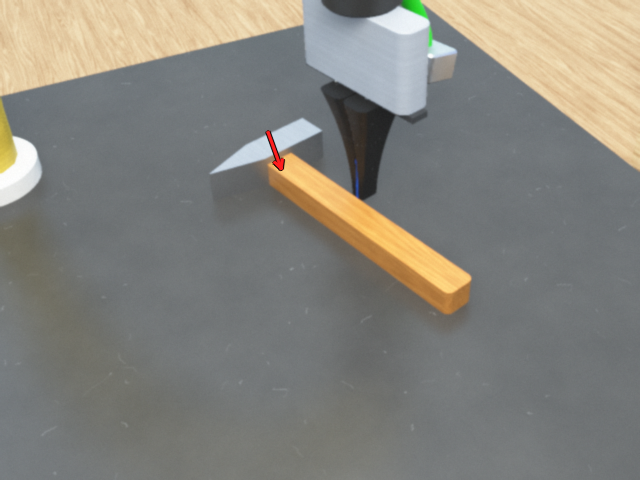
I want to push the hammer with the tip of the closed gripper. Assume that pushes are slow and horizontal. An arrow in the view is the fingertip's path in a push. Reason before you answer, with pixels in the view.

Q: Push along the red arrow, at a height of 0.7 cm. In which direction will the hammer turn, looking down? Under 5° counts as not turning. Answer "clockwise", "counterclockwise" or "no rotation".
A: Center of mass: [282, 164]
Path: [268, 132] to [281, 168]
Looking along the push, its line passes 0.1 cm right of the center of mass.
That leaves almost no lever to turn it.
Answer: no rotation
